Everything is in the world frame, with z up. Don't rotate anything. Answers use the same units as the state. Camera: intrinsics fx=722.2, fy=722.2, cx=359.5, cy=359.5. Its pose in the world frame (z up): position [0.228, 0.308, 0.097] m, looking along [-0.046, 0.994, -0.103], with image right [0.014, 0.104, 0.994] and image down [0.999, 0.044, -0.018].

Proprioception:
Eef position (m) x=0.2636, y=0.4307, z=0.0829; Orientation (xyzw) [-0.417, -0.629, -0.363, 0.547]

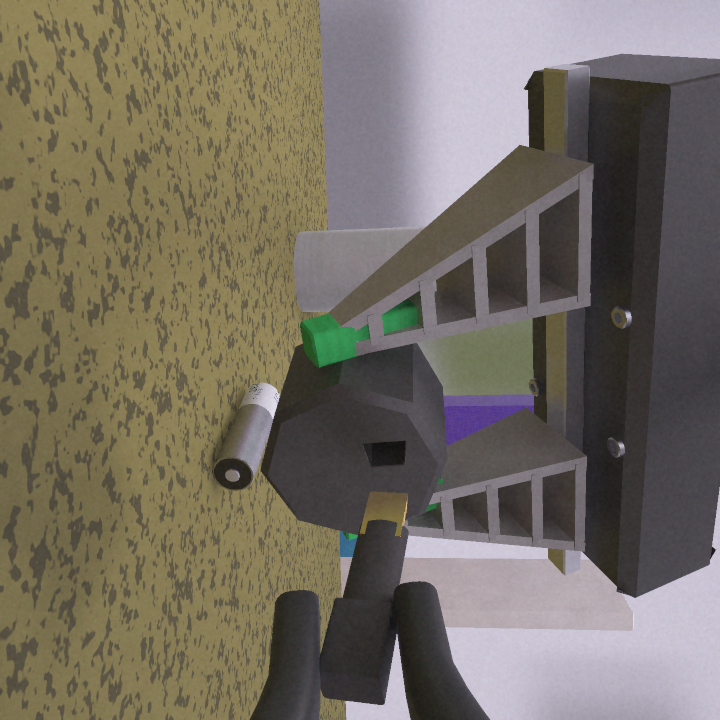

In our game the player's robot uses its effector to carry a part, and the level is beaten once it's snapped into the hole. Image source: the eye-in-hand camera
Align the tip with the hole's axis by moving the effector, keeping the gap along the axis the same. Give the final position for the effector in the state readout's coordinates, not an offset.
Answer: x=0.2595, y=0.4283, z=0.0819
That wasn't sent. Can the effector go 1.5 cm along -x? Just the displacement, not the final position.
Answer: x=-0.0150, y=0.0000, z=0.0000
